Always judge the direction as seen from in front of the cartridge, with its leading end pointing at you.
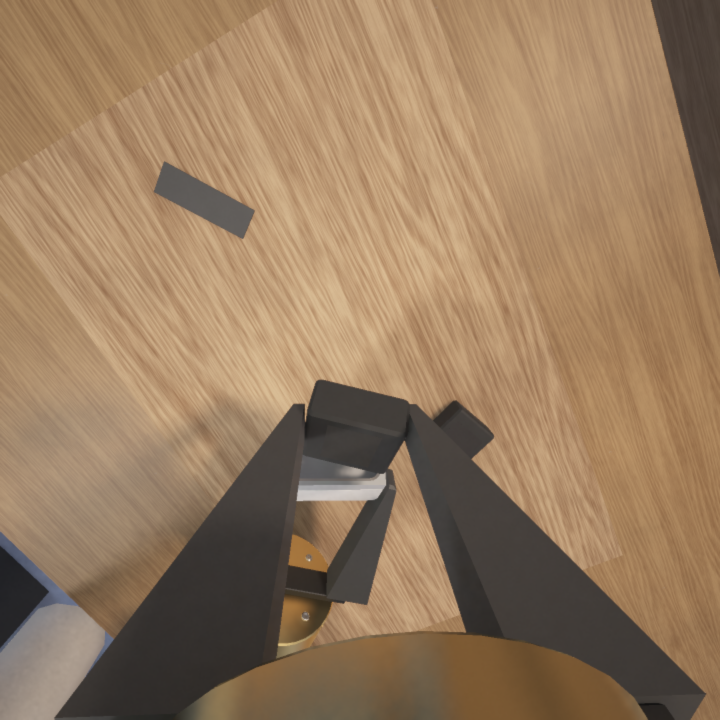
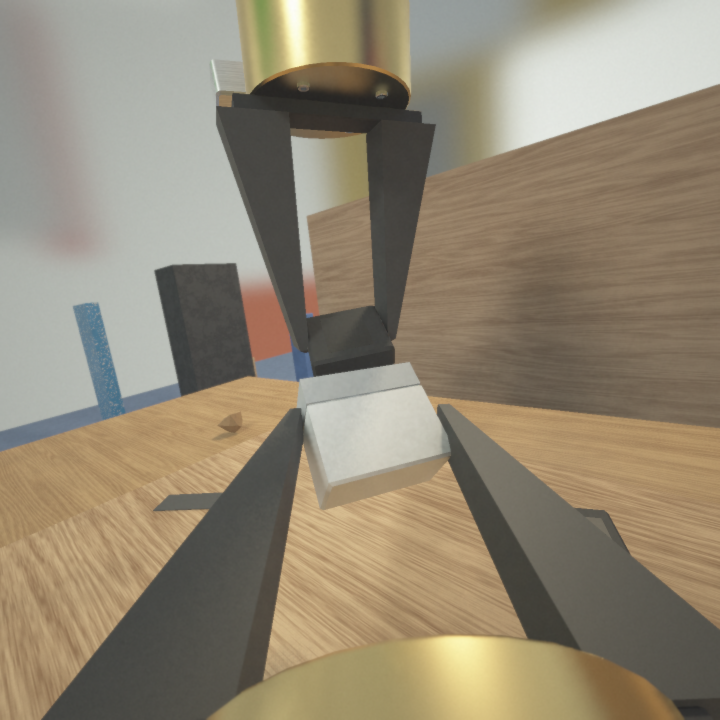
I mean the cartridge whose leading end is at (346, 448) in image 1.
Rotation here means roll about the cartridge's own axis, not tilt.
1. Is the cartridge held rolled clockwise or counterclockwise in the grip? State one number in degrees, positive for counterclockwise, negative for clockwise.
11

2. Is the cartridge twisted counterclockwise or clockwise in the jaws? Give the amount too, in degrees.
11° counterclockwise

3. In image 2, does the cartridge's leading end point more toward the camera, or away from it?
Toward

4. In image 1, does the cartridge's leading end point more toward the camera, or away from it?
Away
